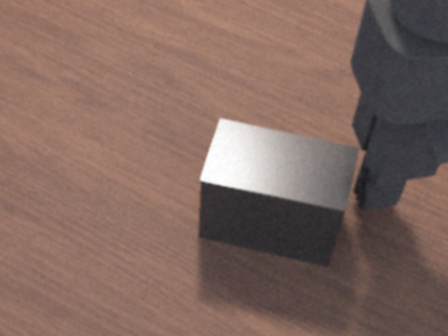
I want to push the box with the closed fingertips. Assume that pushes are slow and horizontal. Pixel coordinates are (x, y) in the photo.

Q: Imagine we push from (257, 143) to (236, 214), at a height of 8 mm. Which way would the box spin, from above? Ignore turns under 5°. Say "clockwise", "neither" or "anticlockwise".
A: anticlockwise
